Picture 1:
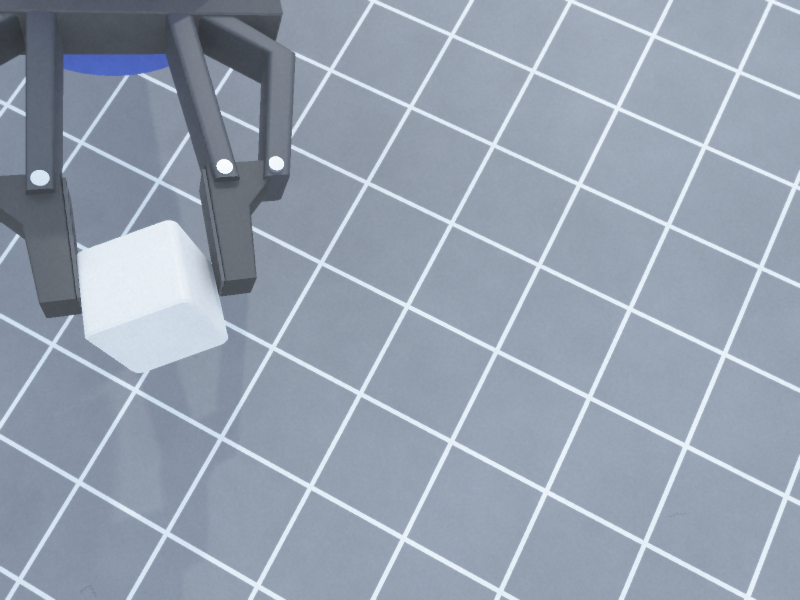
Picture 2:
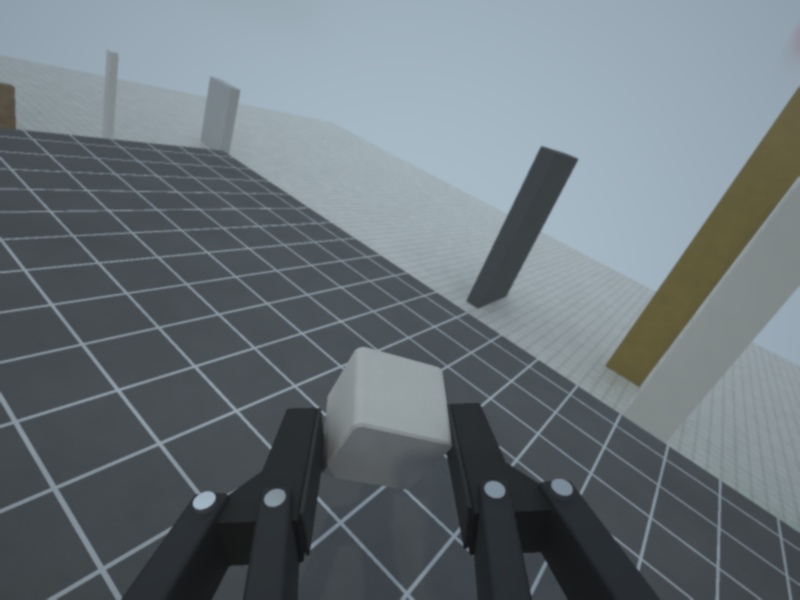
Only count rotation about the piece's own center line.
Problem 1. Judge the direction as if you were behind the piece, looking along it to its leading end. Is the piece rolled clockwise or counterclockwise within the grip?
clockwise
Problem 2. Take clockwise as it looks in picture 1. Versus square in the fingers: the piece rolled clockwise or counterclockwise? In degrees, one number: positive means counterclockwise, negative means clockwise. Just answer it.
24
